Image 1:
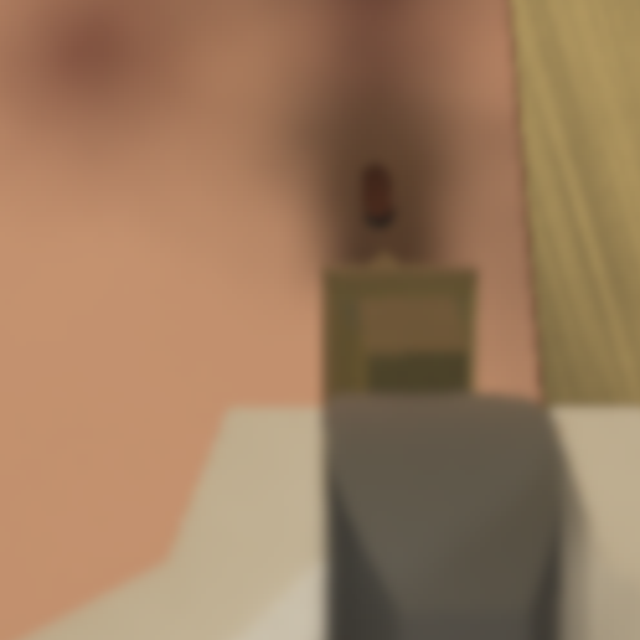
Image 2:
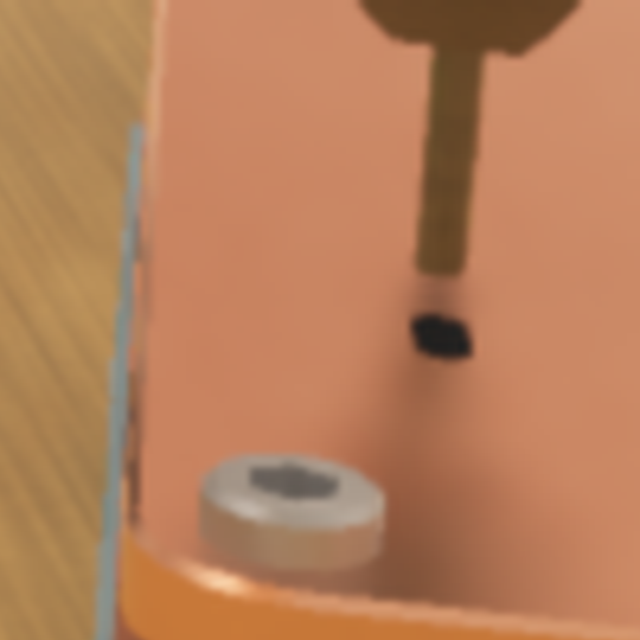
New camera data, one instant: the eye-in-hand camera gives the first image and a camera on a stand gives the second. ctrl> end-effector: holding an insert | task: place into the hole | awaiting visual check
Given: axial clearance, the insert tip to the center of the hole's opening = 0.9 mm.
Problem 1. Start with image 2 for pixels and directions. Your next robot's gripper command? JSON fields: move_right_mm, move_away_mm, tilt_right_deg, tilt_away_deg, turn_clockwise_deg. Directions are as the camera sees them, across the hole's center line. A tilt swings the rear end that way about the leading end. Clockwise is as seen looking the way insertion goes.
{"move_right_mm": 0.3, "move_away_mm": -6.7, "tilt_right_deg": 2, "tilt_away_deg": 0, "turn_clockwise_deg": -5}
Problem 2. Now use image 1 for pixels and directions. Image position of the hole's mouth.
(377, 196)
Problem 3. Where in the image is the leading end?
(383, 284)
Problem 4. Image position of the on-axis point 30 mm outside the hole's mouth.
(394, 329)
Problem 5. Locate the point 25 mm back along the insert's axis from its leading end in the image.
(409, 408)
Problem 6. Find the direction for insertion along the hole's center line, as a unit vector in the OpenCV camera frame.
[0.00, -0.15, 0.99]
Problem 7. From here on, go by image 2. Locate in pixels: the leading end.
(441, 259)
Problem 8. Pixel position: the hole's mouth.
(441, 337)
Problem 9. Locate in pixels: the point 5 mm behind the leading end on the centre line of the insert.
(452, 132)
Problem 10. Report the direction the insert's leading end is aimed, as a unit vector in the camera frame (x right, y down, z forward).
[-0.12, 0.85, 0.51]
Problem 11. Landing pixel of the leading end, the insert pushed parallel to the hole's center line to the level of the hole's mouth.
(439, 281)
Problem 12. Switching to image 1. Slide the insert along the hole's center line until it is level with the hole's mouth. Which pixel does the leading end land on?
(383, 280)
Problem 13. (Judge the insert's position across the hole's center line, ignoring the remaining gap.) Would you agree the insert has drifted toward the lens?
No
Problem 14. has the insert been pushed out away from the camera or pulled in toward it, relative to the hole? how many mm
pushed out away from the camera, 6.7 mm
